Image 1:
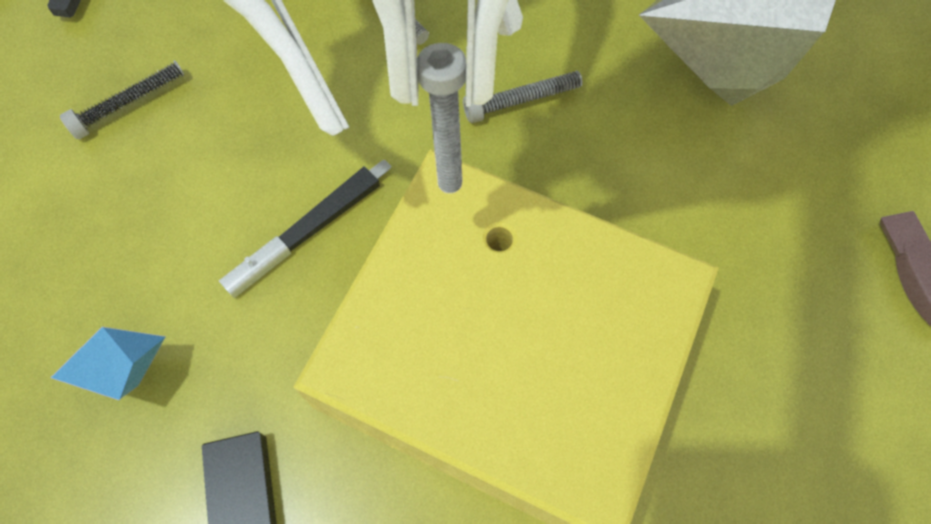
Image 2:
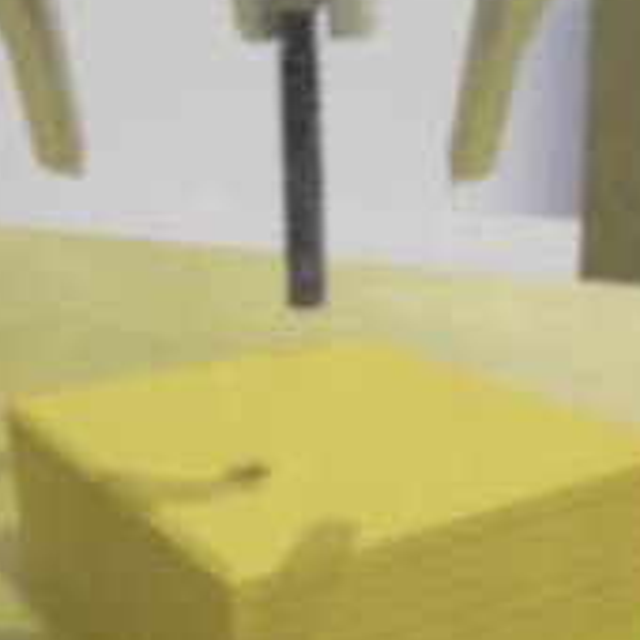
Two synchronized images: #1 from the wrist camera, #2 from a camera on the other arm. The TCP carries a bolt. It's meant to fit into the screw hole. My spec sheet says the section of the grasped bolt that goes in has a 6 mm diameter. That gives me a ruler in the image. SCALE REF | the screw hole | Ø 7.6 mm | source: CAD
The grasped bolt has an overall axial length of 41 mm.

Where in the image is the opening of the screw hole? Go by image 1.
(499,237)
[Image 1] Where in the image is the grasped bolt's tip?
(450,183)
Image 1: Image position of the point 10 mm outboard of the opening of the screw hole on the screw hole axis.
(502,220)
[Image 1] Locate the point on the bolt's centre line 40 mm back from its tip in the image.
(441,64)
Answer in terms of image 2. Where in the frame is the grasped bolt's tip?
(307,305)
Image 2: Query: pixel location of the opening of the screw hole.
(243,469)
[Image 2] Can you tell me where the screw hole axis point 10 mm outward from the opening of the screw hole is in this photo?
(239,404)
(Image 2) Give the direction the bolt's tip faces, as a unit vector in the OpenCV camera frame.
[0.04, 0.92, 0.40]
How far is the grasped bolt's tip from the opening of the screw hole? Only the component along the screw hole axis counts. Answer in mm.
26 mm
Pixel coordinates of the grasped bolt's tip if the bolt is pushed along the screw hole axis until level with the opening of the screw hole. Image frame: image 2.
(314,489)
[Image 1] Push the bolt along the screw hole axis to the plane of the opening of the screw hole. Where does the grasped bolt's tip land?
(450,231)
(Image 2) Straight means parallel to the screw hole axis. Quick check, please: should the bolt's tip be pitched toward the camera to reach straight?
Yes
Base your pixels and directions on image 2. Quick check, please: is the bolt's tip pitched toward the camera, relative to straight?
No
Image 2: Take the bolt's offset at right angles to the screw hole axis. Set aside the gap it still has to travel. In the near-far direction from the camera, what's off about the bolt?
It's too near the camera.
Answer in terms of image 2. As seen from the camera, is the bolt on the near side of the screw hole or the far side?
near
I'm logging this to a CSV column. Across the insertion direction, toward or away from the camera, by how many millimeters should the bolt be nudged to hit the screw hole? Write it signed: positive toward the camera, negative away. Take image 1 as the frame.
1
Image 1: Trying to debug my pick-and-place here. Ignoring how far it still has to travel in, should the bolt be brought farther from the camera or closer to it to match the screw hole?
Closer
